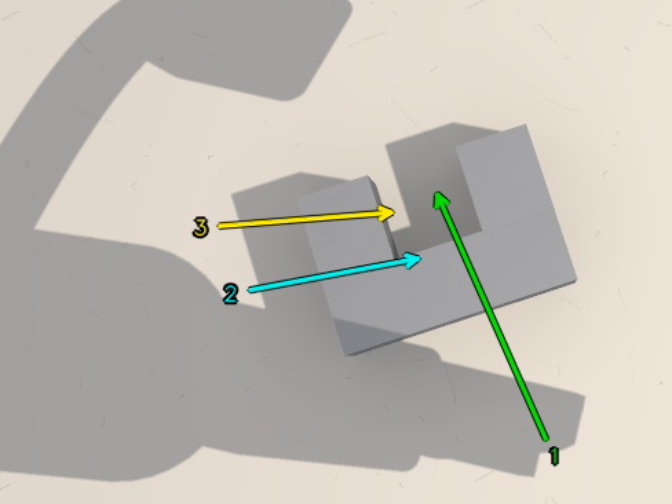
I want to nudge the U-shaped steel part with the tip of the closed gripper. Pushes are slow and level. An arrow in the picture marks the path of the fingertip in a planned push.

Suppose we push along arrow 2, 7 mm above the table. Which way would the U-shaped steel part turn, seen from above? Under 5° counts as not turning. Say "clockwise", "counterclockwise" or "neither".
neither
